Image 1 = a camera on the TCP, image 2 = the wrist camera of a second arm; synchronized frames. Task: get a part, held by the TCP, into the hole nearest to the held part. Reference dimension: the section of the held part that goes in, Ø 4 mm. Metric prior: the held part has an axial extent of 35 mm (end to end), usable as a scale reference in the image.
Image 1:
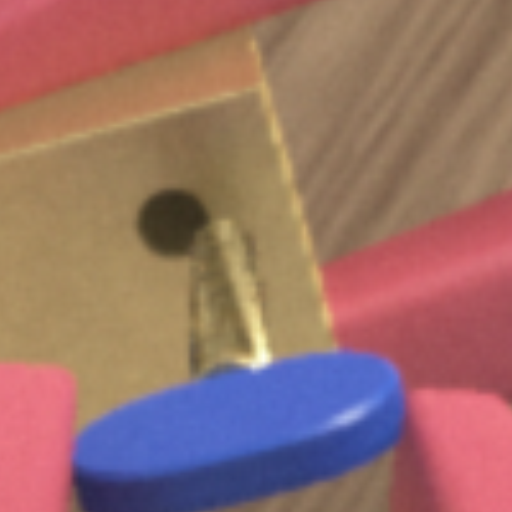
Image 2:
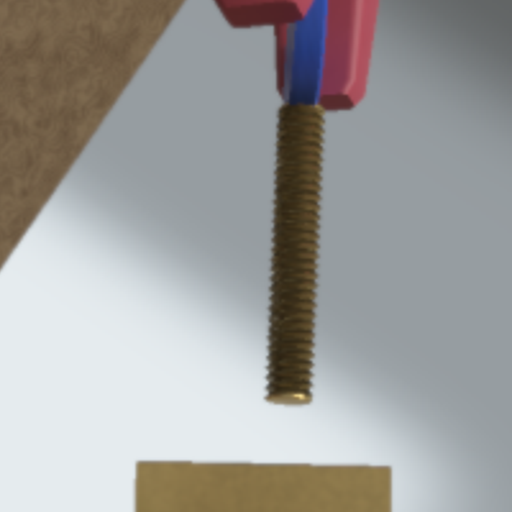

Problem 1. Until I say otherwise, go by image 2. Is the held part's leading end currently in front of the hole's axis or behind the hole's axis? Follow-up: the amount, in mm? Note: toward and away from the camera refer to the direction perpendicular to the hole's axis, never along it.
In front, 2.6 mm
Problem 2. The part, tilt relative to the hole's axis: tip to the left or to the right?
Left
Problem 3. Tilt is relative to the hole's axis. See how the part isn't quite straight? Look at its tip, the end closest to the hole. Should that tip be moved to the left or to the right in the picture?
Right
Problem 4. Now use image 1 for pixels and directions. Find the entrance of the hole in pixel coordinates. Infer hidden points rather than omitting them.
[172, 223]
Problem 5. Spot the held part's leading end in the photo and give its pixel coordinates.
[224, 255]
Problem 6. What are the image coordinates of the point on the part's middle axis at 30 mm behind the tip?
[235, 439]
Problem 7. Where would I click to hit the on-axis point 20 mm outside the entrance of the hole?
[179, 339]
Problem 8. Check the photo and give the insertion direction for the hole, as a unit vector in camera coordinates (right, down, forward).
[0.03, -0.23, 0.97]
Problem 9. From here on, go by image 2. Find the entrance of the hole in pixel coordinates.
[297, 472]
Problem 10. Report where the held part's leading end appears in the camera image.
[288, 401]
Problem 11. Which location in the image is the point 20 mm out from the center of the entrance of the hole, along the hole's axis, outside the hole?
[300, 230]
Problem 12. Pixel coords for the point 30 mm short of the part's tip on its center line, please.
[304, 42]
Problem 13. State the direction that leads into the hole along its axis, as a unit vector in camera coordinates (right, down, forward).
[-0.02, 0.99, -0.14]
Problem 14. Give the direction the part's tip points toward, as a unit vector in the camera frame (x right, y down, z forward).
[-0.06, 0.99, -0.15]
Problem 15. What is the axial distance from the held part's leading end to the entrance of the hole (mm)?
5.3 mm
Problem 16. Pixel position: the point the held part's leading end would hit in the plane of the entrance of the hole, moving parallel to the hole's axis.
[287, 468]
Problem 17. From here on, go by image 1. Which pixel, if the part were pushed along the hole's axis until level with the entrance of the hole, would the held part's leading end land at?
[220, 227]
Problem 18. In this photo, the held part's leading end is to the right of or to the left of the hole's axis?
Right
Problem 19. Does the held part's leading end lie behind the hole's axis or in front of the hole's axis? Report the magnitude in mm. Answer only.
Behind, 0.5 mm
